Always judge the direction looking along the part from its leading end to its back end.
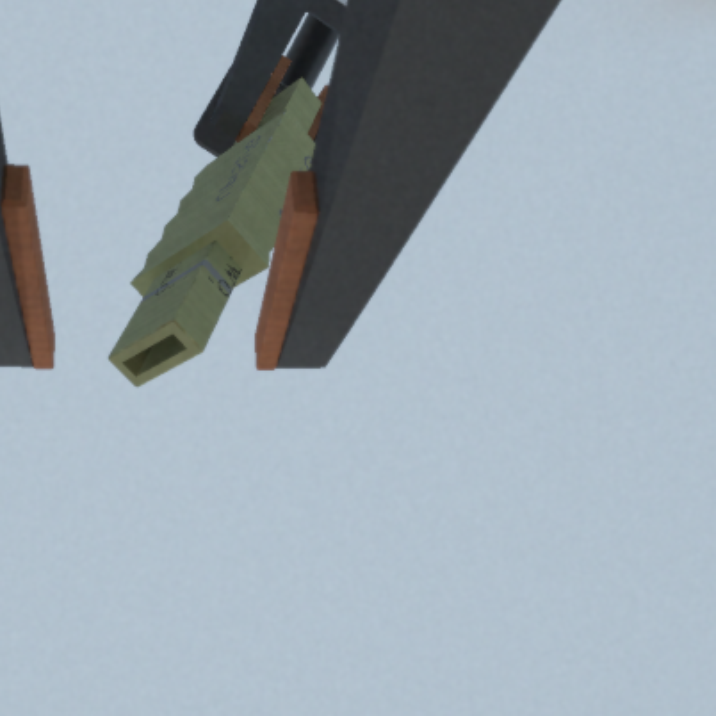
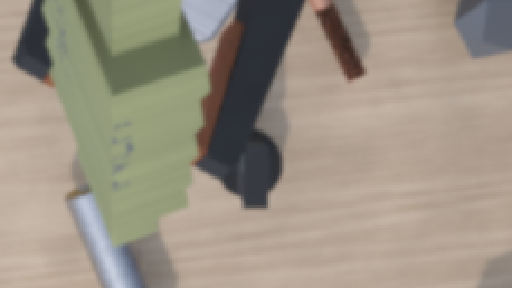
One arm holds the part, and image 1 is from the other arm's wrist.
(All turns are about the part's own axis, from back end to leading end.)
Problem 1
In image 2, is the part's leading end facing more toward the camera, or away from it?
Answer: Away
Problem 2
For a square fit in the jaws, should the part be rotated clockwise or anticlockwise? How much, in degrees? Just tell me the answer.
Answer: Anticlockwise, 20 degrees
